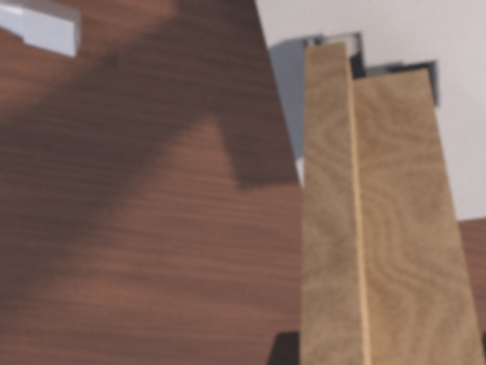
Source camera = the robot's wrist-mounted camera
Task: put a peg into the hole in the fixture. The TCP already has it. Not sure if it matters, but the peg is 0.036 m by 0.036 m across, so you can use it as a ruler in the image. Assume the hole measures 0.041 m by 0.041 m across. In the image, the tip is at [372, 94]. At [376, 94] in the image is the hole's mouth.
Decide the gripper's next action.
Shift the peg 6.7 mm away from the camera. Then guide it straight in.
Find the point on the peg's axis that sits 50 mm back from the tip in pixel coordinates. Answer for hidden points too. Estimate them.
[382, 193]
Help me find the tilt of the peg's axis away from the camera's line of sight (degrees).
30 degrees
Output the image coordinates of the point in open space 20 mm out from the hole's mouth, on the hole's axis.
[380, 128]
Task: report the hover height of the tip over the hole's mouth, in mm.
11.5 mm
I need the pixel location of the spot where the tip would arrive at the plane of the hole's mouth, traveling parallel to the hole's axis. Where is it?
[370, 75]
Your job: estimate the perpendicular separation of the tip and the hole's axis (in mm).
6.8 mm
